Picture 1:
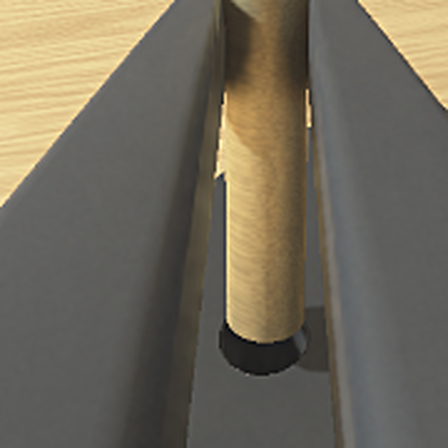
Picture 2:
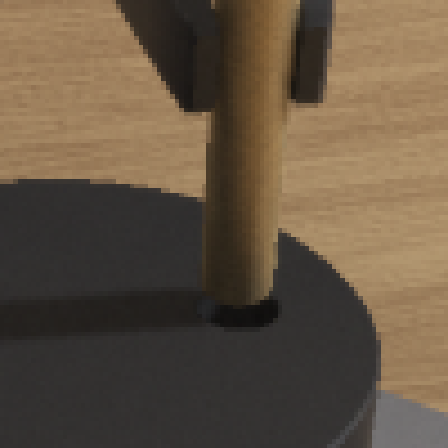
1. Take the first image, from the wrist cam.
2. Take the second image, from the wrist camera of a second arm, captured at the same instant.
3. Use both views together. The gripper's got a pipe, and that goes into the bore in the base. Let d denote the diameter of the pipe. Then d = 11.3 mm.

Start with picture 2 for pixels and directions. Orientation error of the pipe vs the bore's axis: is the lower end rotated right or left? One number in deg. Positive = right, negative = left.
0
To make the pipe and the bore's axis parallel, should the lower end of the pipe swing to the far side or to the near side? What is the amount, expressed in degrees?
Near side, 11 degrees
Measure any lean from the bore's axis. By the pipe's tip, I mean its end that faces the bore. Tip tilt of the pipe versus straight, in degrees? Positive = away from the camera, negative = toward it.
+11°
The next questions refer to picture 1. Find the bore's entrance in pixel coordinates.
(264, 336)
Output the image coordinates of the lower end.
(265, 315)
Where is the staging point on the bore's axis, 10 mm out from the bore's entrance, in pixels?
(260, 286)
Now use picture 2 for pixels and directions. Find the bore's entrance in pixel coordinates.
(237, 307)
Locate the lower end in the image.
(236, 281)
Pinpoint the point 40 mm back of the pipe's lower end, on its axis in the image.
(251, 71)
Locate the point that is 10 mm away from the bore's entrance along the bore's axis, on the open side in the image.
(241, 252)
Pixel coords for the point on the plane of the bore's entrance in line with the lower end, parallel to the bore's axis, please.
(234, 306)
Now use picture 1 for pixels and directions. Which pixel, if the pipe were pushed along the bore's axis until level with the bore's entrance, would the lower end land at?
(267, 338)
